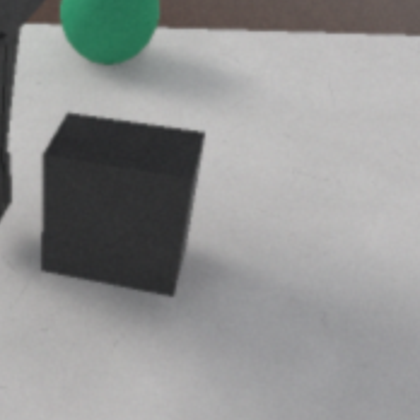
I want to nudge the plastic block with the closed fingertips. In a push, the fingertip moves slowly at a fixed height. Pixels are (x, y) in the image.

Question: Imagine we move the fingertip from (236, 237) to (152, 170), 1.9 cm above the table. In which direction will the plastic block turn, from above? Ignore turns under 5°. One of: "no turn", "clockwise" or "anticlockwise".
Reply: anticlockwise

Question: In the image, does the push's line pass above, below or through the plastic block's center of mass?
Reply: Above it

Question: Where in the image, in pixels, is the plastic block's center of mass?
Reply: (120, 204)

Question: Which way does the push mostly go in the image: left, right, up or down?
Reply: left
